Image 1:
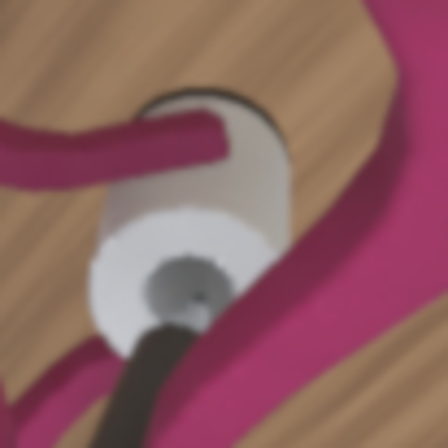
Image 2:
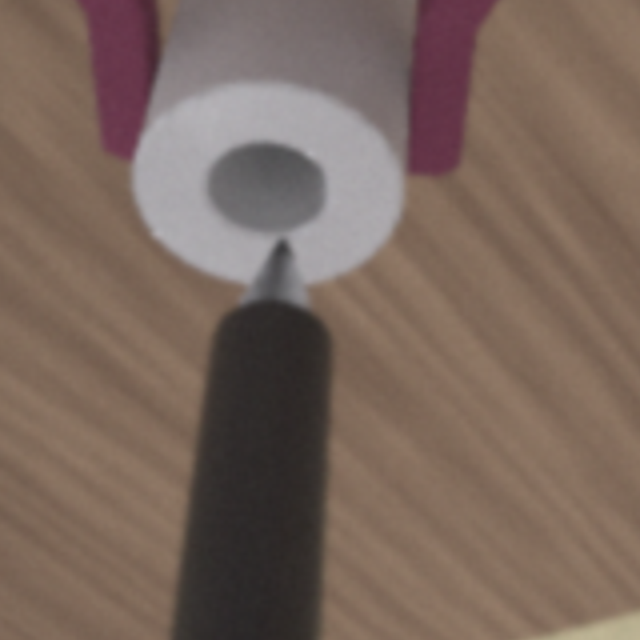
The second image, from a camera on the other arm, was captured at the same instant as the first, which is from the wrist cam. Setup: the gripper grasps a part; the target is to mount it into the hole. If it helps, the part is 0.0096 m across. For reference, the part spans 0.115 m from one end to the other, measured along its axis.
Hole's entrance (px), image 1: [188, 295]
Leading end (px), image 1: [201, 296]
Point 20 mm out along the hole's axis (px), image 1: [179, 385]
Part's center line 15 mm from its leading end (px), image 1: [174, 362]
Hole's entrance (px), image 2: [267, 192]
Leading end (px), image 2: [283, 242]
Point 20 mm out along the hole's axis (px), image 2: [241, 363]
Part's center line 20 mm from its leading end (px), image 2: [267, 393]
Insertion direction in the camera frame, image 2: [0.02, -0.84, 0.55]
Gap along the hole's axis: 4.0 mm
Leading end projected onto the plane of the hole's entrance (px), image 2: [287, 211]
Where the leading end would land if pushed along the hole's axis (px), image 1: [202, 280]
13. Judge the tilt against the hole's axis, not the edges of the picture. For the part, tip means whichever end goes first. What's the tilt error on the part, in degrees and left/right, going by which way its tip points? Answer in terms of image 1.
8.7° right
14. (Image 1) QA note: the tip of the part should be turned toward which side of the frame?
Left
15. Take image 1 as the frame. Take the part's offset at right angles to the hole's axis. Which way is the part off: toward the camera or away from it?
Toward the camera, 2.2 mm.
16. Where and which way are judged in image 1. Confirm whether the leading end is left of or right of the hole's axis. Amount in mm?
1.5 mm right
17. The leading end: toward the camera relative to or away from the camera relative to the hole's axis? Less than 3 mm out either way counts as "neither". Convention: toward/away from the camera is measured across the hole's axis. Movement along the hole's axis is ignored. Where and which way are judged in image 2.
neither
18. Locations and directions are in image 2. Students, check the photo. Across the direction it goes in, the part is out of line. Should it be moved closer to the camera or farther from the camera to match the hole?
Closer
